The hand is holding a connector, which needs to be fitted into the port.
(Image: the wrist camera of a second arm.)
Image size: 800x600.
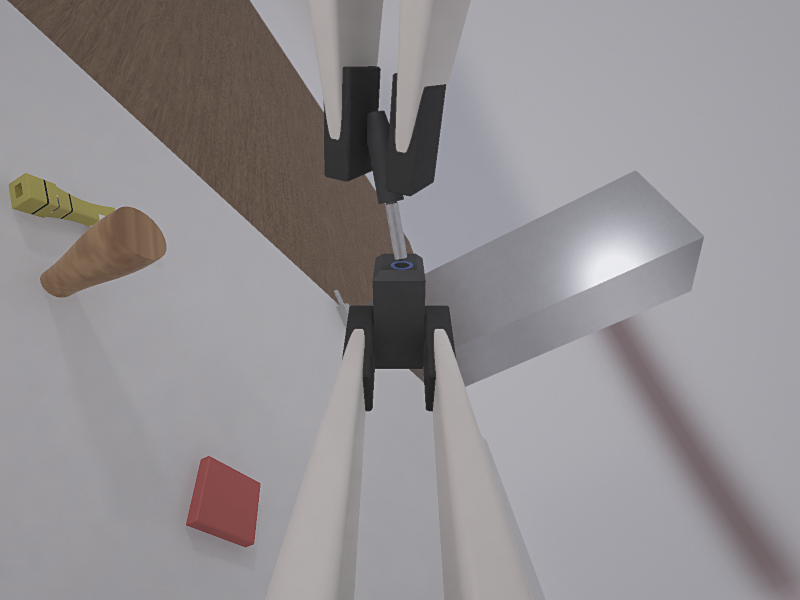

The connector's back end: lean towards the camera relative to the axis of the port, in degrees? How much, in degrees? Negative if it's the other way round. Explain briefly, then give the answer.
If it were straight, the connector would be seen about 68° from end-on
It's seen about 79° from end-on
Its back end leans 79 - 68 = 11° further from the camera, so its tip points nearer to the camera
Final answer: -11

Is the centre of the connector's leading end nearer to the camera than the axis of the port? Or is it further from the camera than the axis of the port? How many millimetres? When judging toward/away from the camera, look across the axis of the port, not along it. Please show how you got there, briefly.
Tip at (401, 259), port at (401, 265)
Gap along the axis ≈ 1.1 mm
Pushed straight in, it lands at (401, 262)
Its miss has a component of 2.3 px further from the camera
Scale that way ≈ 1.22 px/mm
Offset = 2.3 / 1.22 = 1.9 mm
Final answer: Further, 1.9 mm

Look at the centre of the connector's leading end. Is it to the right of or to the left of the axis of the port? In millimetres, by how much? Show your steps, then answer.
Tip at (401, 259), port at (401, 265)
Gap along the axis ≈ 1.1 mm
Pushed straight in, it lands at (401, 262)
Its miss has a component of 0.7 px to the left
Scale that way ≈ 3.21 px/mm
Offset = 0.7 / 3.21 = 0.2 mm
Final answer: Left, 0.2 mm

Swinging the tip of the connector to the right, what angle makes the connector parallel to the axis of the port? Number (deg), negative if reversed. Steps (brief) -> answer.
Tip at (401, 259)
30 mm back along its center line: (384, 160)
If it were straight, that would be at (401, 160)
The difference has a component of 17.7 px to the left
At about 3.48 px/mm, that's 17.7 / 3.48 = 5.1 mm
Its back end leans asin(5.1 / 30) = 10° that way, so its tip points to the right
Final answer: -10

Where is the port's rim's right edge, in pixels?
(409, 265)

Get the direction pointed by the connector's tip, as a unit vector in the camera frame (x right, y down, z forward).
[0.17, 0.95, 0.26]

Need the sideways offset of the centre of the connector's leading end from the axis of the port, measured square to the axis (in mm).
1.9 mm
